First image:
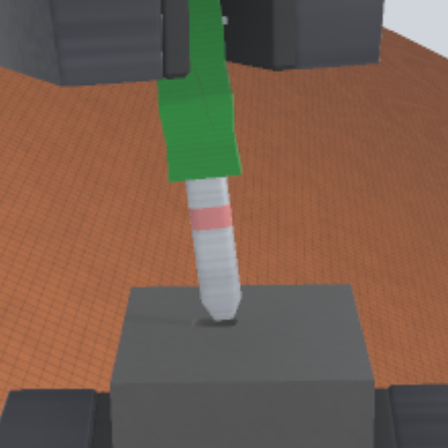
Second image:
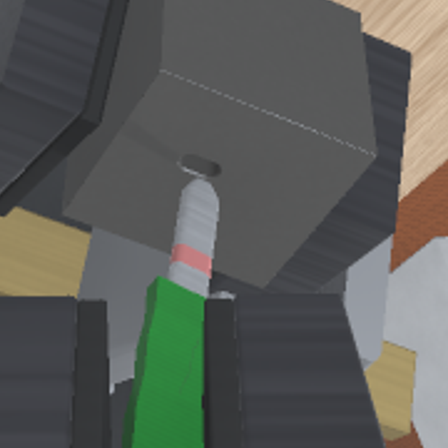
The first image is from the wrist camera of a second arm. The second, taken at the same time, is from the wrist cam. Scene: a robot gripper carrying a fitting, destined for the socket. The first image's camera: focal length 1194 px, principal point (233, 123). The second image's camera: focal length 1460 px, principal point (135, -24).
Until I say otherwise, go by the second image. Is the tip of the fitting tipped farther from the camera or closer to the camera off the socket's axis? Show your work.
If it were straight, the fitting would be seen about 46° from end-on
It's seen about 44° from end-on
Its back end leans 46 - 44 = 2° closer to the camera, so its tip points farther from the camera
So: farther

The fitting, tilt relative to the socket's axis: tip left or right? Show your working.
Tip at (202, 183)
20 mm back along its center line: (178, 348)
If it were straight, that would be at (200, 355)
The difference has a component of 22.4 px left
At about 11.82 px/mm, that's 22.4 / 11.82 = 1.9 mm
Its back end leans asin(1.9 / 20) = 5° that way, so its tip points right
So: right

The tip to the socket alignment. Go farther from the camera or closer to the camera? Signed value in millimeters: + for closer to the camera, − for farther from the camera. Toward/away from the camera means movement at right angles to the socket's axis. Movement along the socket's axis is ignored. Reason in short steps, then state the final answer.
The second image: tip at (202, 183), socket at (200, 166)
The first image: tip at (223, 318), socket at (214, 322)
Let g be the gap along the axis, d the offset away from the second image's camera, and s the offset to the right in the second image
s ≈ 0.3 mm
In the second image it looks 1.6 mm out along the axis: 0.71 g + 0.7 d = 1.6
In the first image it looks 0.4 mm out along the axis: 0.91 g - 0.36 d + 0.18 s = 0.4
Solving: g = 0.9 mm, d = 1.4 mm
So: 1.4
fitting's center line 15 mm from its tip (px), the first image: (204, 168)
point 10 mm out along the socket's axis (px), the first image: (213, 223)
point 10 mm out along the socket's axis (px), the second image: (198, 246)
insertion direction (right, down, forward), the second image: [0.04, -0.62, 0.78]
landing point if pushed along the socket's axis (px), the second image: (202, 176)
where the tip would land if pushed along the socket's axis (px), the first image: (223, 326)
